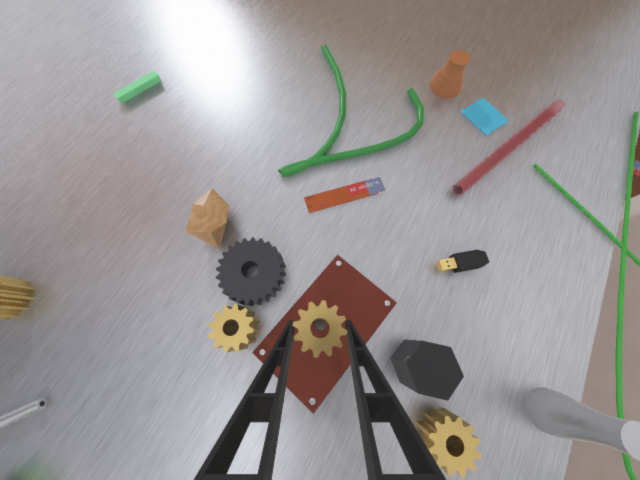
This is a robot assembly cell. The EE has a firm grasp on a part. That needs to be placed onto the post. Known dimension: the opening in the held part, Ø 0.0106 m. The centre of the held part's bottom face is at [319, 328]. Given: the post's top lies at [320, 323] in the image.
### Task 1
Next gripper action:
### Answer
Shift the part 3.6 mm up in the image. Then slide it straight on.
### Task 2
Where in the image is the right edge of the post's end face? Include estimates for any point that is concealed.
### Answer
[326, 323]
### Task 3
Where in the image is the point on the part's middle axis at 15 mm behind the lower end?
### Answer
[319, 328]
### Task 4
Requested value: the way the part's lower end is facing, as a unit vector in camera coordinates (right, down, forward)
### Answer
[0.00, 0.33, 0.95]
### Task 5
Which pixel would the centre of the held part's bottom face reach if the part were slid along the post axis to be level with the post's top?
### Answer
[319, 328]
